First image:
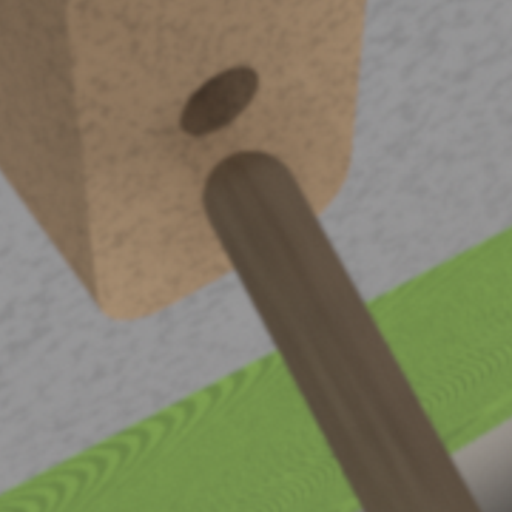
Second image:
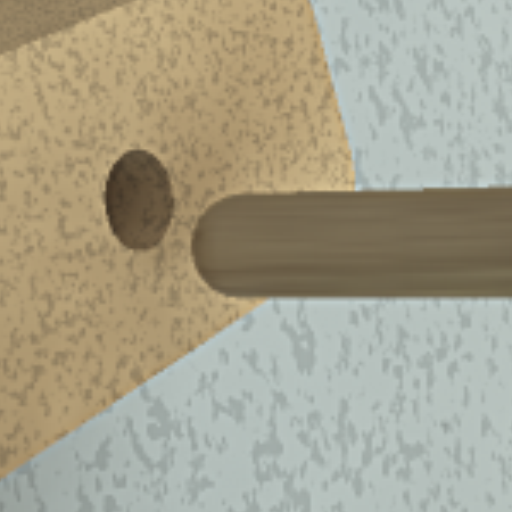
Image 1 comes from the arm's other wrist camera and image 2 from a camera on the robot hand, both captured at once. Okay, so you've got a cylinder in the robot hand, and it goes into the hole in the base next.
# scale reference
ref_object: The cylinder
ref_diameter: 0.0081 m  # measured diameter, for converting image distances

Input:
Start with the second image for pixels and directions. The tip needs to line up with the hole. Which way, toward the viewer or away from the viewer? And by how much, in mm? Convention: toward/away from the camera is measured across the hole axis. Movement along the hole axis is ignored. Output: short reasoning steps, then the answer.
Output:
The second image: tip at [198, 246], hole at [139, 199]
The first image: tip at [229, 159], hole at [220, 101]
Let g be the gap along the axis, d the offset away from the second image's camera, and s the offset downward in the second image
s ≈ 4.1 mm
In the second image it looks 4.4 mm out along the axis: 0.73 g + 0.68 d - 0.01 s = 4.4
In the first image it looks -2.5 mm across the axis (right is positive): -0.64 d - 0.77 s = -2.5
Solving: g = 7.0 mm, d = -1.0 mm
Answer: 1.0 mm away

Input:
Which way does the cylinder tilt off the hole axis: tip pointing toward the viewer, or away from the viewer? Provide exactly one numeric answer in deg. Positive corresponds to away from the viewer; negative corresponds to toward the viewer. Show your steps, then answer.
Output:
Tip at [198, 246]
20 mm back along its center line: [428, 243]
If it were straight, that would be at [402, 230]
The difference has a component of 29.5 px away from the viewer
At about 7.65 px/mm, that's 29.5 / 7.65 = 3.9 mm
Its tail end leans asin(3.9 / 20) = 11° that way, so its tip points toward the viewer
Answer: -11

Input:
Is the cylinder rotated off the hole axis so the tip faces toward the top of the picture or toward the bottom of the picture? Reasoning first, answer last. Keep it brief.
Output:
Tip at [198, 246]
20 mm back along its center line: [428, 243]
If it were straight, that would be at [402, 230]
The difference has a component of 15.5 px toward the bottom of the picture
At about 13.71 px/mm, that's 15.5 / 13.71 = 1.1 mm
Its tail end leans asin(1.1 / 20) = 3° that way, so its tip points toward the top of the picture
Answer: Up

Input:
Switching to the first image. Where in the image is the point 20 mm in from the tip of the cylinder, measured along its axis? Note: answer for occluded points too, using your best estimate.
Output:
[340, 360]

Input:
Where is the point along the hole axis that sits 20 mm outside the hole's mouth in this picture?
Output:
[351, 261]

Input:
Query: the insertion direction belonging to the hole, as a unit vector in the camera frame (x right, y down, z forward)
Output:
[-0.60, -0.67, 0.43]

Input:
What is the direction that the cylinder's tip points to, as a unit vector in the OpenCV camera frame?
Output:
[-0.49, -0.81, 0.34]

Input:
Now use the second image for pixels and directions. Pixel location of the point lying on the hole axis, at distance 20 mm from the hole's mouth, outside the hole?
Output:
[331, 181]

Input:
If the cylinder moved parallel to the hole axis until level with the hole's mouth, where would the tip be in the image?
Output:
[133, 251]

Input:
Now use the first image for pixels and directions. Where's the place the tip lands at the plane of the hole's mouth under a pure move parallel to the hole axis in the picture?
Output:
[184, 103]

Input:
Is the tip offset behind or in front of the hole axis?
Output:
In front

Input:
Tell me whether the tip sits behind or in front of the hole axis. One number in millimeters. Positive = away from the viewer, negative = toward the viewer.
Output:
-3.4

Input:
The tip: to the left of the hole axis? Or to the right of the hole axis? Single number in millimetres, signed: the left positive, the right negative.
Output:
2.5

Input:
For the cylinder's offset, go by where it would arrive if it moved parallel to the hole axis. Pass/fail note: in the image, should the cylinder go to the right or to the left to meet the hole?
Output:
To the right

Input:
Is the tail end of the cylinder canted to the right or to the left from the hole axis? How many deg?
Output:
10° left

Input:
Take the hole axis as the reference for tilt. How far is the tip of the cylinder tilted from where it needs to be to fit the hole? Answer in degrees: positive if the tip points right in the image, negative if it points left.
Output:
+10°
